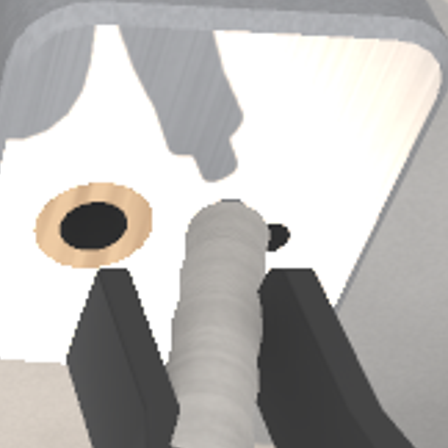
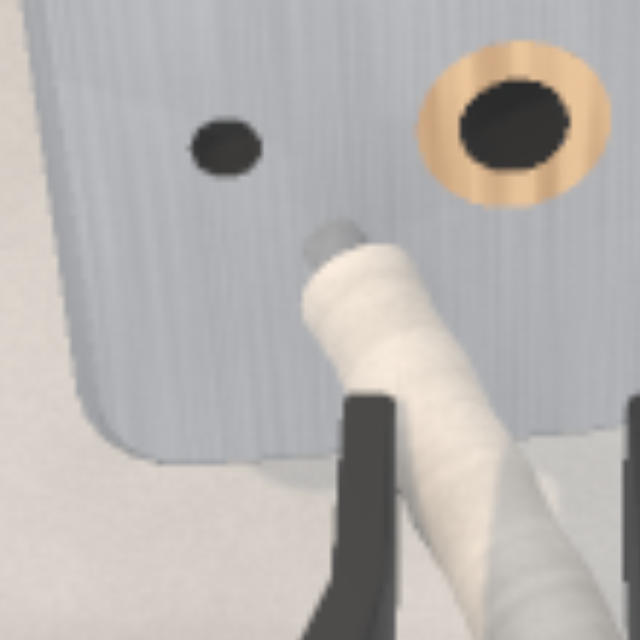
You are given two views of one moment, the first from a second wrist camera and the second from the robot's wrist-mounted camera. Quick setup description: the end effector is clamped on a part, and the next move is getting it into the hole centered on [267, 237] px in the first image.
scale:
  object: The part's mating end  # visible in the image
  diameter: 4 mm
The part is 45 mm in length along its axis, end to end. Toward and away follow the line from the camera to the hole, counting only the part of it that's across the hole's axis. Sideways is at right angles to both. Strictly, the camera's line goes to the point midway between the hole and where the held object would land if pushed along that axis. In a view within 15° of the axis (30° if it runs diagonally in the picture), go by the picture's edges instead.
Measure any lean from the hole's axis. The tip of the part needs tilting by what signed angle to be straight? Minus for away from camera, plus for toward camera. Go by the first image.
+17°
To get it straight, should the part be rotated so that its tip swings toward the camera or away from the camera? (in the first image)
Toward the camera
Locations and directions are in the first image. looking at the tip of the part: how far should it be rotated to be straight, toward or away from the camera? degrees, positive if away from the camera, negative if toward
-17°
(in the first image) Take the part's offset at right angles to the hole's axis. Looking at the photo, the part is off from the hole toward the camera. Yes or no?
Yes
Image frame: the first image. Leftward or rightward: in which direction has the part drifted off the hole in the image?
Leftward
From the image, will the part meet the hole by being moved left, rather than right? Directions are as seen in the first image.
No
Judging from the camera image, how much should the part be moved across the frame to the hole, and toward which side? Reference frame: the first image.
3 mm toward the right
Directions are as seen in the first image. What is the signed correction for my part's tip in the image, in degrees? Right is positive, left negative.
-10°
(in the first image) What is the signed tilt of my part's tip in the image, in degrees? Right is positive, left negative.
10°
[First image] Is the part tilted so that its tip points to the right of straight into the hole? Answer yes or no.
yes
